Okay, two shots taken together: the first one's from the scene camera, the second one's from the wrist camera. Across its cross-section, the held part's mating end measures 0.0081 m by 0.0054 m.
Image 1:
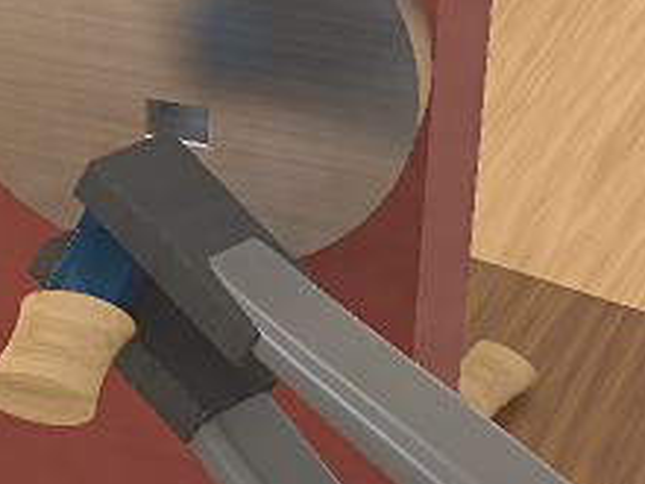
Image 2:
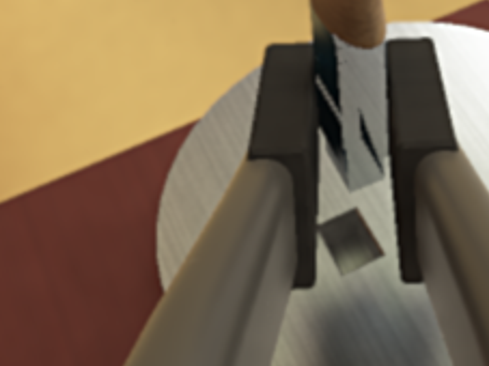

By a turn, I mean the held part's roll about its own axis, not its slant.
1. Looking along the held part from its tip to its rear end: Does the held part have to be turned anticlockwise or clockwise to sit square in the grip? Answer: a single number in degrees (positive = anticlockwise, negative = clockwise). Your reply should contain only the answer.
23

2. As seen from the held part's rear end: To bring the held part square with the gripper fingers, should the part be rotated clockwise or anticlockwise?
clockwise

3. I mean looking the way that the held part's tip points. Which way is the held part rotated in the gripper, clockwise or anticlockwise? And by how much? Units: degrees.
23° anticlockwise

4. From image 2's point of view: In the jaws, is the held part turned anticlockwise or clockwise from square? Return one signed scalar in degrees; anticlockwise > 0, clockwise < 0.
23
